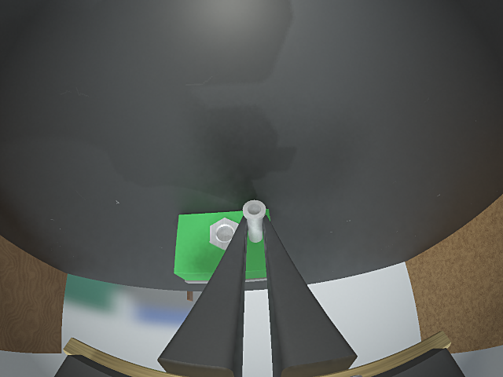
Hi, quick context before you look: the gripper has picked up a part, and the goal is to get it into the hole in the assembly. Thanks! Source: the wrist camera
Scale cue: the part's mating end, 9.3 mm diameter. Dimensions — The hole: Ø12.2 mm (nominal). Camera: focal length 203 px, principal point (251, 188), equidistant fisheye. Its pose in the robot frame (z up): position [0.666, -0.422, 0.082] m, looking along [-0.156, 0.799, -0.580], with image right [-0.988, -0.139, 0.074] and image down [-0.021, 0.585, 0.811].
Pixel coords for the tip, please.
(255, 236)
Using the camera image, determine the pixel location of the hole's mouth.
(224, 233)
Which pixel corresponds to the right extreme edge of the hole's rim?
(233, 231)
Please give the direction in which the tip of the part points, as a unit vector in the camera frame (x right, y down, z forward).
[0.04, 0.66, 0.75]
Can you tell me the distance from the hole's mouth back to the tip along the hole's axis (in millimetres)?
7
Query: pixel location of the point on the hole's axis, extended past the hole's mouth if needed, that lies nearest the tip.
(223, 229)
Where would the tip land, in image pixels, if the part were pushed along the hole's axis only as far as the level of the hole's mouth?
(255, 240)
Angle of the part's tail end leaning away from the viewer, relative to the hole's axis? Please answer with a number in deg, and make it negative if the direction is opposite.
6
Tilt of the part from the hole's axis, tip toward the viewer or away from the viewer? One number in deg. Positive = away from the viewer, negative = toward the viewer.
-6
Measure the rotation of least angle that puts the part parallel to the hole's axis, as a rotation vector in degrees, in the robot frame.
[-6, -1, -1]
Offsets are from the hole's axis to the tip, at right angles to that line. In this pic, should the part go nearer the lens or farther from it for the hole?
Farther
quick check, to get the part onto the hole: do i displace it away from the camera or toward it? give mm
away from the camera, 10 mm
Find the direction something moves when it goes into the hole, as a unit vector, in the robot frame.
[-0.16, 0.99, 0.00]
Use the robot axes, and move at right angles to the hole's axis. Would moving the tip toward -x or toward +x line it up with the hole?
+x
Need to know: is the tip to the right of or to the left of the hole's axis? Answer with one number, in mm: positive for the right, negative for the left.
20
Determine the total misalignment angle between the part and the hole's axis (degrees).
6
